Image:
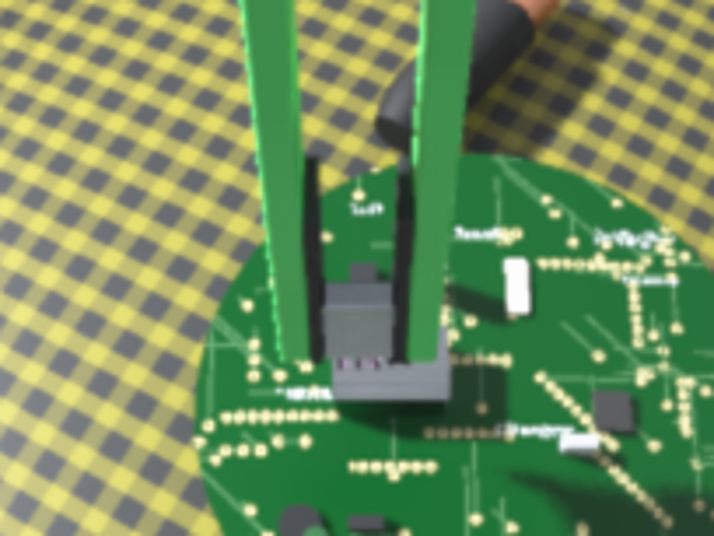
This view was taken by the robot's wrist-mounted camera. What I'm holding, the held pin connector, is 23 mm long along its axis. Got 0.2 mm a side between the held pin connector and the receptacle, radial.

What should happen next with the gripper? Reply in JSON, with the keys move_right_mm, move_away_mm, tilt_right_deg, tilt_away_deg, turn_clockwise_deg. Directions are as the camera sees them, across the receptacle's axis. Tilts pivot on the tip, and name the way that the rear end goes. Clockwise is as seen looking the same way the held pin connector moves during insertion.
{"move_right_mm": 4.7, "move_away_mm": 5.8, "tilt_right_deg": 0, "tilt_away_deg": 0, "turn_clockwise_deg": 0}
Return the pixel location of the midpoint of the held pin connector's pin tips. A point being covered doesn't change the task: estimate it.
[358, 366]
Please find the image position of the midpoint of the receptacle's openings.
[391, 360]
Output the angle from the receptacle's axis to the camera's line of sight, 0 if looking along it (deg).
22.3 degrees
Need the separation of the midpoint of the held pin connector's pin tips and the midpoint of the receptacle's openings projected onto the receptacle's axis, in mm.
12 mm
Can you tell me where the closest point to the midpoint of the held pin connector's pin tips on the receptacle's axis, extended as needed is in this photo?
[393, 330]
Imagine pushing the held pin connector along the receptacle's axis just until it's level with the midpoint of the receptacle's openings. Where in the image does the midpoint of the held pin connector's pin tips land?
[358, 394]
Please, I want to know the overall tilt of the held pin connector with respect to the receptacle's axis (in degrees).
0.2 degrees
